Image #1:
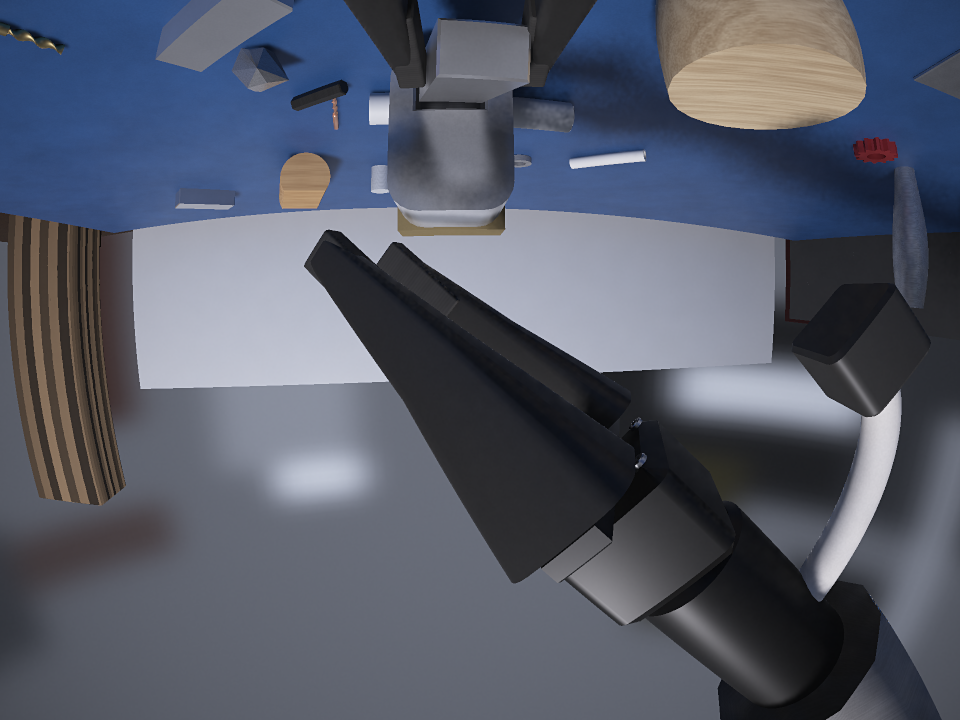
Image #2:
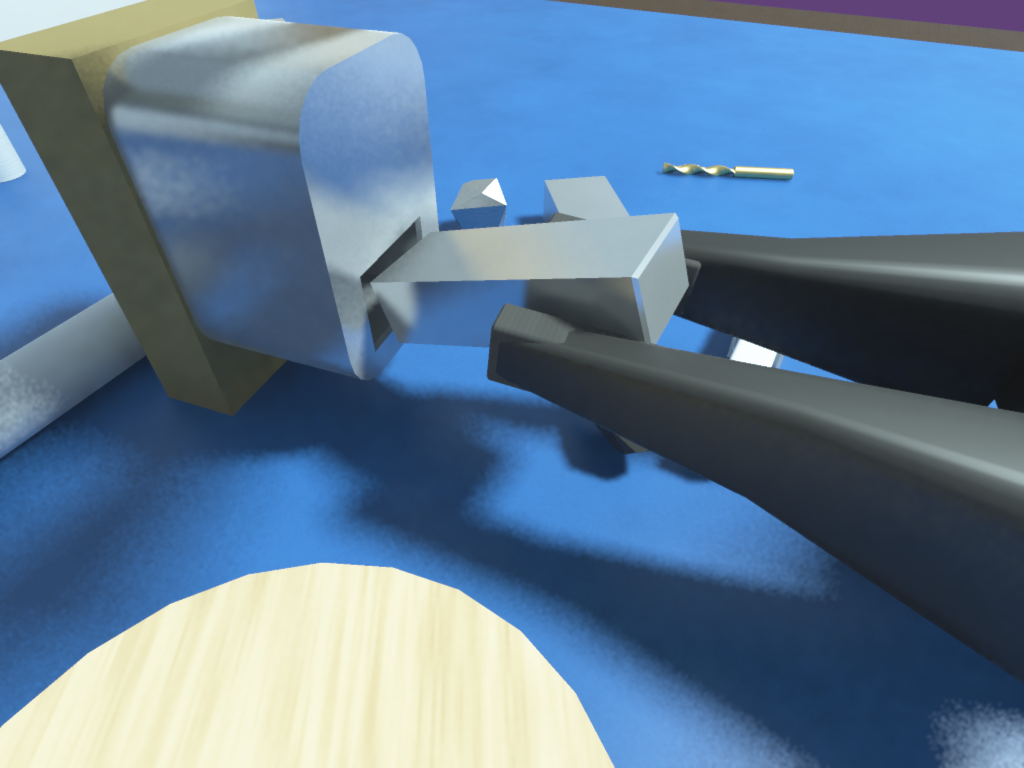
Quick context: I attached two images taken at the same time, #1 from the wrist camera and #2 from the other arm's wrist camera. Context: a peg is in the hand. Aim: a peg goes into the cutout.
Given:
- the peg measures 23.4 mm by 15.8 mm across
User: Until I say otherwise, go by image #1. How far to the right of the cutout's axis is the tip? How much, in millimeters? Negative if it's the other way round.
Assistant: 0.2

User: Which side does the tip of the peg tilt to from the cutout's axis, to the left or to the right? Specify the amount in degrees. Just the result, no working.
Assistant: left, 8 degrees

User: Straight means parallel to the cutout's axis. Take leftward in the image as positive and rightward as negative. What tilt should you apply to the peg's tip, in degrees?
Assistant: -8°

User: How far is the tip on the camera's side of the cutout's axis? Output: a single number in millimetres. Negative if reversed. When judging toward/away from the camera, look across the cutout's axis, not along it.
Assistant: 0.0

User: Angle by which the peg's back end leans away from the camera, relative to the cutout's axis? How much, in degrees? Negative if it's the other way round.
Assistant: -19

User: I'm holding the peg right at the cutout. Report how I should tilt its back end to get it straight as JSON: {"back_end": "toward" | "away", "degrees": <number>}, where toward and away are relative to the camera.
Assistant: {"back_end": "away", "degrees": 19}

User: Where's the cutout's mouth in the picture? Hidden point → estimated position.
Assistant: [450, 86]

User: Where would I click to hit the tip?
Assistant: [451, 81]

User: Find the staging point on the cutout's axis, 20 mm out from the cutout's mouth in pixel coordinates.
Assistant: [450, 62]

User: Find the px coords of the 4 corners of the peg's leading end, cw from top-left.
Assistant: [422, 63], [480, 65], [479, 101], [421, 99]

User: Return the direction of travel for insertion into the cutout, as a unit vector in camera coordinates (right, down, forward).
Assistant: [-0.06, -0.15, 0.99]

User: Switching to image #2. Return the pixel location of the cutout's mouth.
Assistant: [398, 282]

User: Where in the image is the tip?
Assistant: [412, 286]

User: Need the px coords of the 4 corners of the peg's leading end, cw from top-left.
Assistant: [371, 284], [427, 236], [448, 288], [397, 338]

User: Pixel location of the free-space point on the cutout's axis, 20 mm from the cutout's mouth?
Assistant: [476, 299]

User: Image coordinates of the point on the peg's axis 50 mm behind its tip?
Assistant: [607, 283]

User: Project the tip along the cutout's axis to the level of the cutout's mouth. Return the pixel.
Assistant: [397, 283]

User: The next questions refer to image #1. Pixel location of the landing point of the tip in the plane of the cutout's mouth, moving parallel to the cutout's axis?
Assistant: [451, 86]
